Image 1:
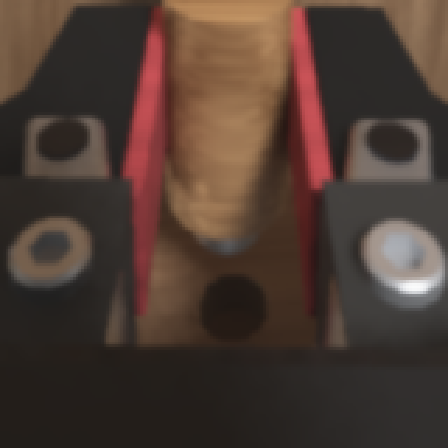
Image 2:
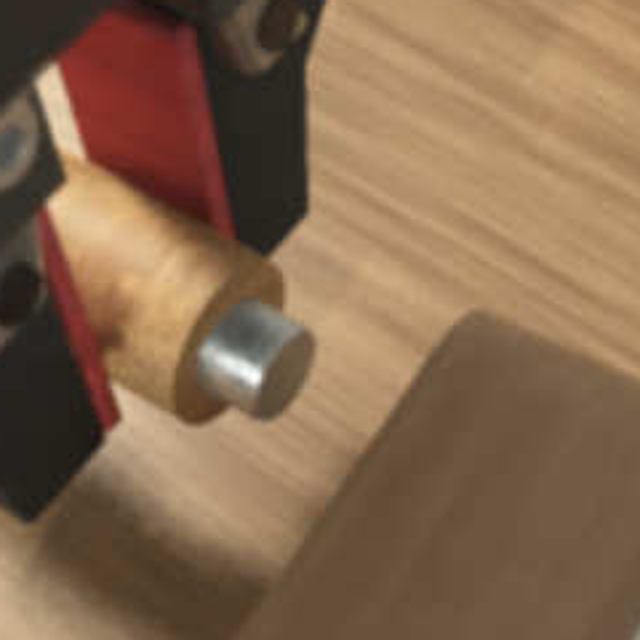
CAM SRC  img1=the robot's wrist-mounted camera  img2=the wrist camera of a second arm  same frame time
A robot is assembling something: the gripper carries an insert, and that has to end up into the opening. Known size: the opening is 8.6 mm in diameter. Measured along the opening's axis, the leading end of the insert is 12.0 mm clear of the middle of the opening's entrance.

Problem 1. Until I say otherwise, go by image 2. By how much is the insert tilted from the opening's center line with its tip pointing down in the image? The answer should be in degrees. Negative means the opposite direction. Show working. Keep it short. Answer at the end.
Tip at [286, 376]
10 mm back along its center line: [182, 317]
If it were straight, that would be at [177, 324]
The difference has a component of 8.5 px up in the image
At about 12.87 px/mm, that's 8.5 / 12.87 = 0.7 mm
Its rear end leans asin(0.7 / 10) = 4° that way, so its tip points down in the image
Final answer: 4
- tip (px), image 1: [226, 226]
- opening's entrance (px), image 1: [232, 306]
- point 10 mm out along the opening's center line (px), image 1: [227, 239]
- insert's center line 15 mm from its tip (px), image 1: [227, 118]
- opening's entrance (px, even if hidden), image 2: [422, 442]
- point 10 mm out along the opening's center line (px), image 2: [308, 388]
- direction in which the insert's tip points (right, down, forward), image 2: [0.83, 0.49, -0.26]
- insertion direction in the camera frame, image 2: [0.87, 0.43, -0.23]
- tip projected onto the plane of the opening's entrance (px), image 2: [422, 441]
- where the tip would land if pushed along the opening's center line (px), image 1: [233, 306]
